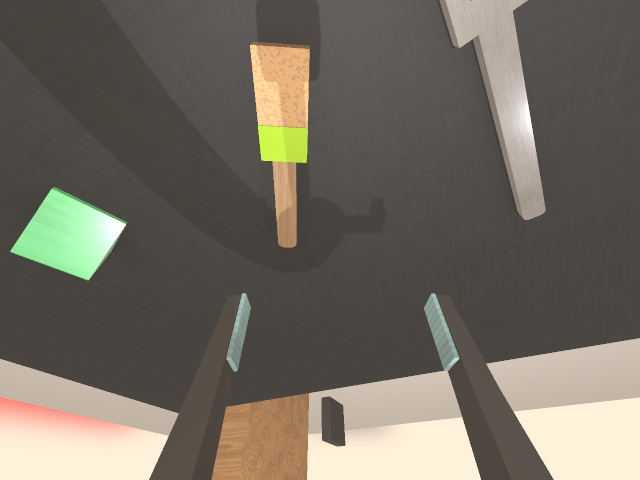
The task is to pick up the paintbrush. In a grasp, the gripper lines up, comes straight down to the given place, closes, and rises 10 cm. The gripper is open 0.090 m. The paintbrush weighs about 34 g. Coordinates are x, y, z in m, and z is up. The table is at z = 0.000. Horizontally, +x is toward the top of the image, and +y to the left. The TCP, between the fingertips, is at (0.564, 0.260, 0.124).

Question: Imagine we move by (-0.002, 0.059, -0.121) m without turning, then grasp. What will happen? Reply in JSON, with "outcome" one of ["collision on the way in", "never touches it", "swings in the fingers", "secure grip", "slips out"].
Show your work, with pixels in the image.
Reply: Open fingertips: (206, 178) and (314, 178)
Their height above the table: 0.003 m
Way in: clear.
The fingers overlap it by 0.009 m from their tips.
Width at the pads: 0.021 m
Once gripped, the pads press on it head-on.
Weight: about 34 g
Center of mass: (284, 158), 0.020 m horizontally from the middle of where it's gripped
The pads can hold that.
Answer: {"outcome": "secure grip"}
